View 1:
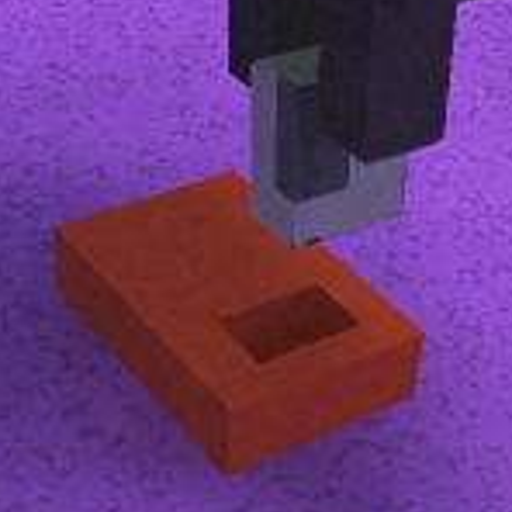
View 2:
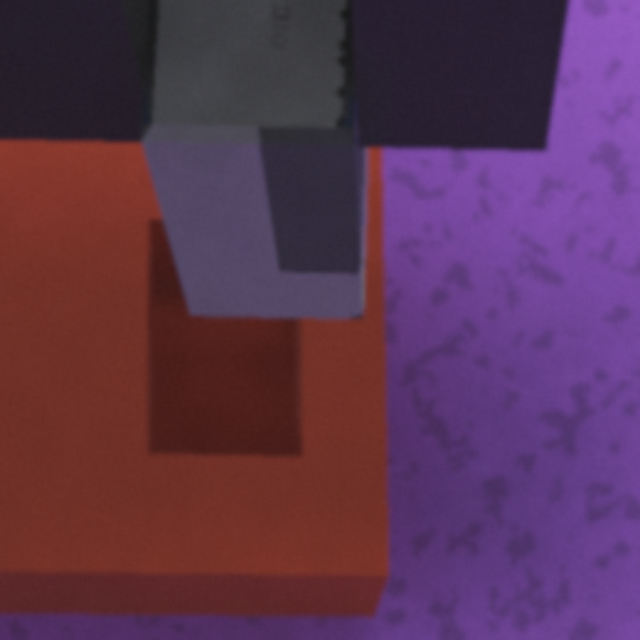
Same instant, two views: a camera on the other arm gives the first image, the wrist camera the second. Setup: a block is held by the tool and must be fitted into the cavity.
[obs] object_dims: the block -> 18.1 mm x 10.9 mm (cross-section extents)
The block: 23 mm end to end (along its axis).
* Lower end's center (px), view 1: (326, 218)
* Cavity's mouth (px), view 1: (289, 322)
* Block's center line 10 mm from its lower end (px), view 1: (329, 152)
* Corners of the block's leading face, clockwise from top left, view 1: (256, 218), (355, 189), (395, 217), (294, 249)
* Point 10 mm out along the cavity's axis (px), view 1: (294, 267)
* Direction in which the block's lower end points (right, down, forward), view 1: [-0.01, 0.81, 0.59]
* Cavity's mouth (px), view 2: (224, 336)
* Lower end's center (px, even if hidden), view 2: (282, 189)
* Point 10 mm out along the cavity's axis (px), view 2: (225, 280)
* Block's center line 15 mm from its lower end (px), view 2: (265, 62)
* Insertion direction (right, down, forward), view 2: [-0.10, 0.19, 0.98]
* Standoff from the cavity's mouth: 20.2 mm
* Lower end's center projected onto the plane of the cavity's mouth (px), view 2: (273, 316)
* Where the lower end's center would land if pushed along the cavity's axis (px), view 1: (312, 332)

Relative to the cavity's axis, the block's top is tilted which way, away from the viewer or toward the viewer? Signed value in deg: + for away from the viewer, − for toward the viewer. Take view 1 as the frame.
5

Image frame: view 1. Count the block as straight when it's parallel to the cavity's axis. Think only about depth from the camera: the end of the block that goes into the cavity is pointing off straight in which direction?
Toward the camera

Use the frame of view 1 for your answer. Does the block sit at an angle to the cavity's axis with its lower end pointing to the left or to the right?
Right

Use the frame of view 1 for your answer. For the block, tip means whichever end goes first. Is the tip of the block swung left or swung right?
It's swung right.

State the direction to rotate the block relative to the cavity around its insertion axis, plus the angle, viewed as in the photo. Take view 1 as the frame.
counterclockwise, 2°

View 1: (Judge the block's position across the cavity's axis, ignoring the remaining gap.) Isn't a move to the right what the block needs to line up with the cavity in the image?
No

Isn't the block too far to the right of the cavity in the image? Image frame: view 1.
Yes

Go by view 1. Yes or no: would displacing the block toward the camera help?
No

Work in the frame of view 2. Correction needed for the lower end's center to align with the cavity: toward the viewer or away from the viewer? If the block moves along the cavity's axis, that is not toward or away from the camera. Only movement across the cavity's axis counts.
Toward
